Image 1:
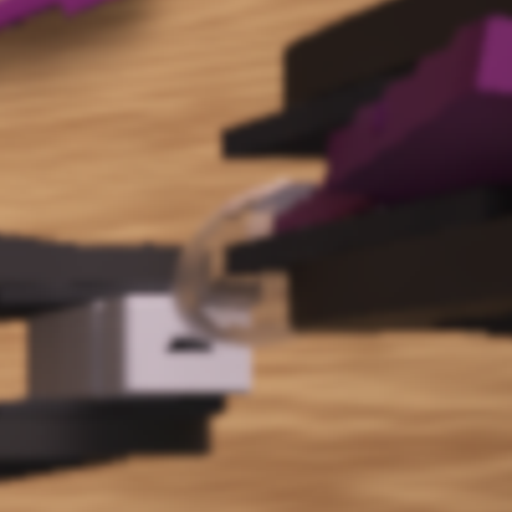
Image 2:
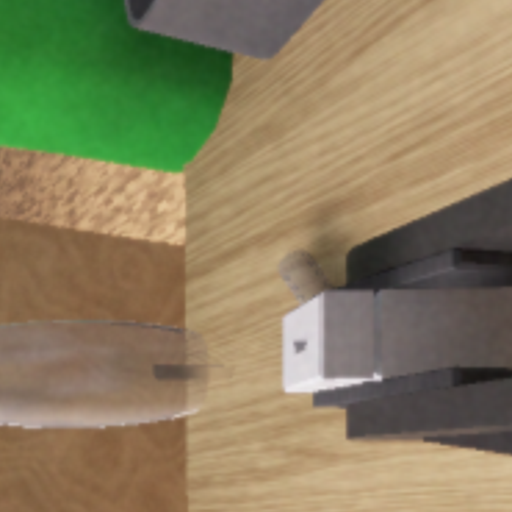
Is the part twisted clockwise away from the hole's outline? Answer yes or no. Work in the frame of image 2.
Yes
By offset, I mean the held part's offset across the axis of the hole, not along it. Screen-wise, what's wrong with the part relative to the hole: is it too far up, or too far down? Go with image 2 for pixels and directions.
It's too far down on the screen.
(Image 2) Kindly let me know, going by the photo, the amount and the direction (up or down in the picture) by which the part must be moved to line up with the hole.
Up, 2.8 mm
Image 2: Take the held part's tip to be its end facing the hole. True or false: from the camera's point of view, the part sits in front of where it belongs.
True
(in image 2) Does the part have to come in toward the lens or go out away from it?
out
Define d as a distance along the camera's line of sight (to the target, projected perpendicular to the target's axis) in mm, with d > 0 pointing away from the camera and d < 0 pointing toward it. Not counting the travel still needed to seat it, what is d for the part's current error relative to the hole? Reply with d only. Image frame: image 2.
-2.7
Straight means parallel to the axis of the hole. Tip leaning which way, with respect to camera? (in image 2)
Away from the camera.
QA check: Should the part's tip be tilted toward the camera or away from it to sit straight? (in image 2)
The tip should be tilted 16.9° toward the camera.
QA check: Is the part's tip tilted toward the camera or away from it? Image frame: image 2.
The tip is tilted 16.9° away from the camera.
